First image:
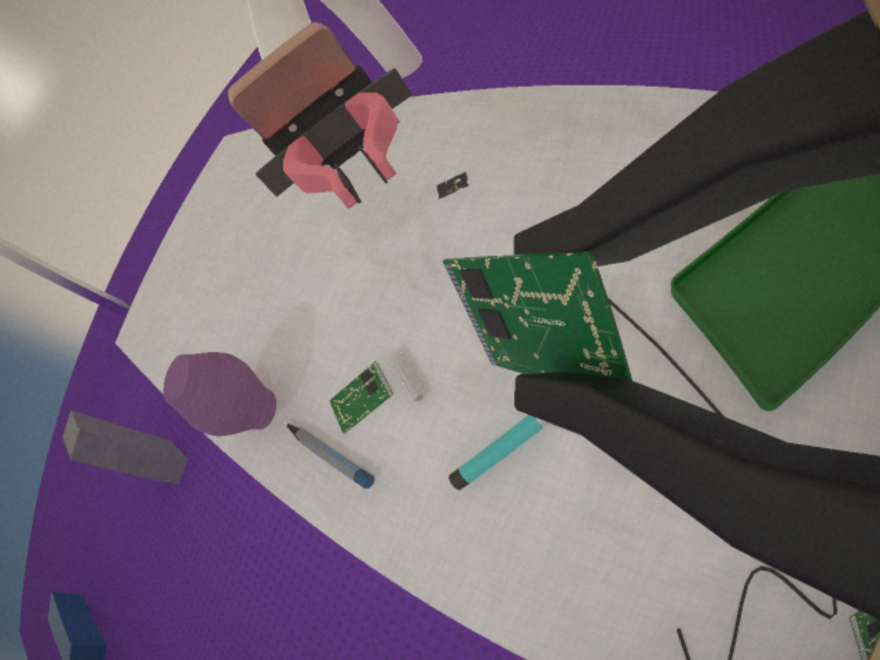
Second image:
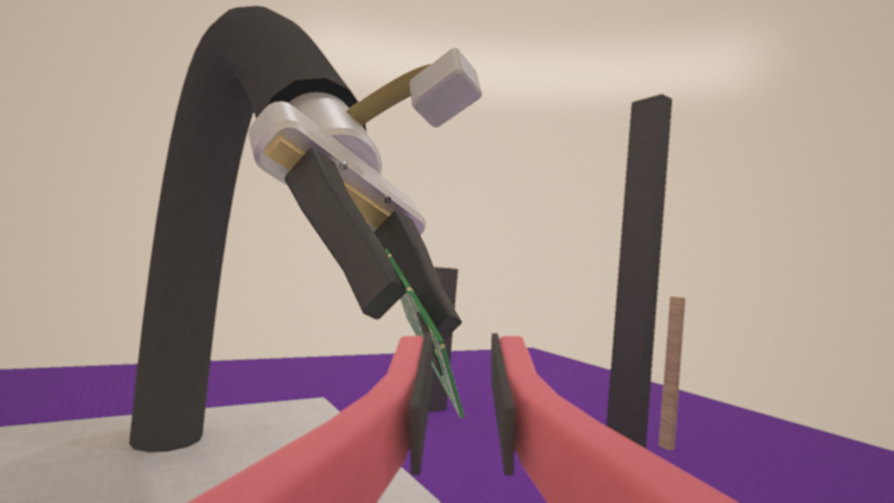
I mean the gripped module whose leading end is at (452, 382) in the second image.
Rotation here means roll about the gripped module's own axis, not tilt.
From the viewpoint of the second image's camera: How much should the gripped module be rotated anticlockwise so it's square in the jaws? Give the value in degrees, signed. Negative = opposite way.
32.1
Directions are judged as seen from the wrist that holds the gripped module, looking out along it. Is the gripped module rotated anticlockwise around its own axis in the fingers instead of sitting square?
yes
